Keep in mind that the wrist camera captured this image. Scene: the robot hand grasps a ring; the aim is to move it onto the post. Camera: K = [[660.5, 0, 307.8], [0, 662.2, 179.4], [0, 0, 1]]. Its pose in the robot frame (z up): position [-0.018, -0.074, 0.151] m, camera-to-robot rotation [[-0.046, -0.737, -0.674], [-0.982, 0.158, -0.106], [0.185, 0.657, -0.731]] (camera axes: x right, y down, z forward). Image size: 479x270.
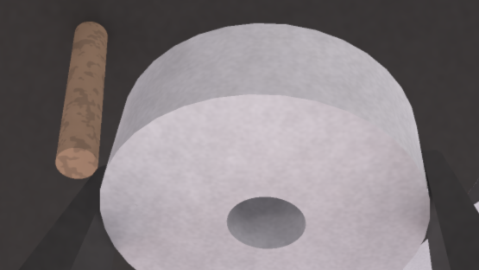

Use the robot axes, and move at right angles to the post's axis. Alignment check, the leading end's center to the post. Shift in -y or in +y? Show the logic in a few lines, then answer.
Move right ≈ -29.6 mm, along [-0.14, -0.99, 0.00]
Move away from the camera ≈ 7.4 mm, along [-0.99, 0.14, 0.00]
y: -29.6 × -0.99 + 7.4 × 0.14 = 30.3 mm
Answer: +y
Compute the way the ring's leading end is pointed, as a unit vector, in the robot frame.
[0.05, -0.18, -0.98]
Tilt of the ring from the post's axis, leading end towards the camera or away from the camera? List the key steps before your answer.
Leading end at x=270, y=149
10 mm back along its center line: x=267, y=197
If it were straight, that would be at x=280, y=193
The difference has a component of 4.0 px away from the camera
At about 5.24 px/mm, that's 4.0 / 5.24 = 0.8 mm
Its rear end leans asin(0.8 / 10) = 5° that way, so its leading end points towards the camera
Answer: towards
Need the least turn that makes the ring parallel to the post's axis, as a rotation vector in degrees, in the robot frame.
[11, 3, 0]
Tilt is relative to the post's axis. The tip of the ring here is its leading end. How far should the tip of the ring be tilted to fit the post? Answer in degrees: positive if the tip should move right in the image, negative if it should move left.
-10°
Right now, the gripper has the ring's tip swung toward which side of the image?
Right
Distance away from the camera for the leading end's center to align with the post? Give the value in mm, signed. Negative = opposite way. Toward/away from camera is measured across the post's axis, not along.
7.4
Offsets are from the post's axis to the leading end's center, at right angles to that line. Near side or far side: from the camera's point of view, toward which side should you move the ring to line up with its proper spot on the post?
Far side
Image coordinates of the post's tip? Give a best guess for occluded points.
x=76, y=163
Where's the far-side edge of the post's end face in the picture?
x=79, y=178
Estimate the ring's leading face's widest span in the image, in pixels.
294
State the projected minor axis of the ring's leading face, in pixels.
219
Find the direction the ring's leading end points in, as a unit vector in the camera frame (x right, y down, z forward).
[0.00, -0.71, 0.70]
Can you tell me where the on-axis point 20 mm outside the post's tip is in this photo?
x=66, y=257
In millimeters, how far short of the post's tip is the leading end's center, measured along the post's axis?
7.6 mm
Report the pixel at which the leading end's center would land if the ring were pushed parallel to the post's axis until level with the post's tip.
x=263, y=119
